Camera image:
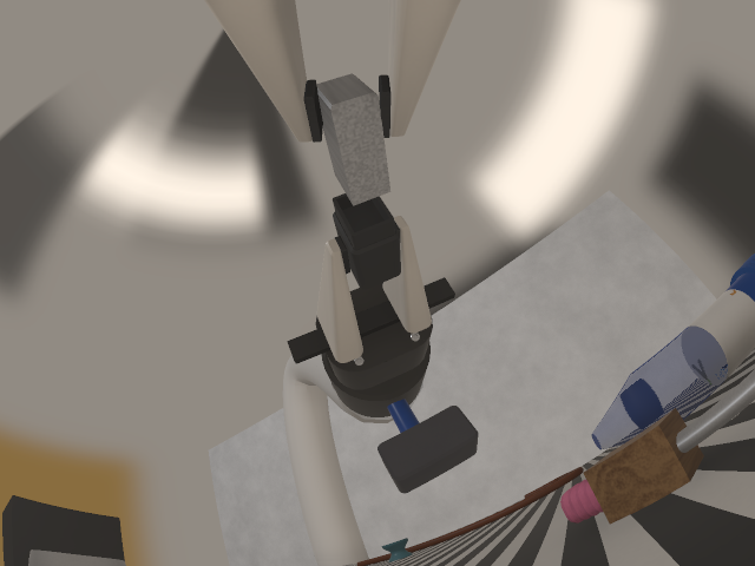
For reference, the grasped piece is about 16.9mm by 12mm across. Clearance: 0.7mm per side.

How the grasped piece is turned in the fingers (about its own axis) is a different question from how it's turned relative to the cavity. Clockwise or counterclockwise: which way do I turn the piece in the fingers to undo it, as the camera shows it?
clockwise
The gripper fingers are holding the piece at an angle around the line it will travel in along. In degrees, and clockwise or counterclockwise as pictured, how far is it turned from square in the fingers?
21 degrees, counterclockwise
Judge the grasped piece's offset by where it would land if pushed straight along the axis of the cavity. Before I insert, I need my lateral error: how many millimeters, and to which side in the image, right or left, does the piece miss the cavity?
1.3 mm, right
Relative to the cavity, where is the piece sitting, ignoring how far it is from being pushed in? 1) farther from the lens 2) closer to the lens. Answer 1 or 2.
2
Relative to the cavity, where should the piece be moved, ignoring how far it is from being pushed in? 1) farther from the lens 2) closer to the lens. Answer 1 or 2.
1
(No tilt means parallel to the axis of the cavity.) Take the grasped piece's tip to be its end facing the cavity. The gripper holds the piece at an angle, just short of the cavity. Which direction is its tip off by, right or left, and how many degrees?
Right, 2 degrees
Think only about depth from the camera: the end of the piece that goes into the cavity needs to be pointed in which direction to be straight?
Away from the camera
